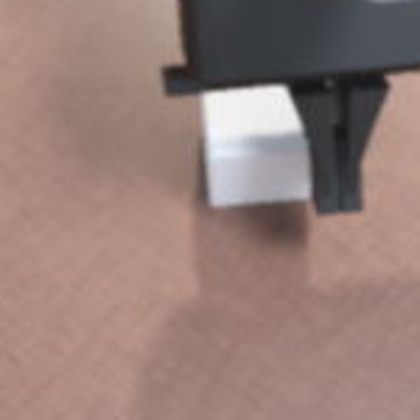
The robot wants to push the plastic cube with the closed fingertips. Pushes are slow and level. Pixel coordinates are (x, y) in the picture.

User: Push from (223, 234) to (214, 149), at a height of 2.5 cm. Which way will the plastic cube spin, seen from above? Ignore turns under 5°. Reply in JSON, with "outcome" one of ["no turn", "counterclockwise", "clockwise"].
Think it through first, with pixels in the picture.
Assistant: In the picture, it goes mostly up.
The center of mass is at (255, 135). Projected to the push's height, it's at (256, 123).
The push's line passes left of the center of mass.
Pushing up, left of the center of mass, turns it clockwise.
Answer: {"outcome": "clockwise"}
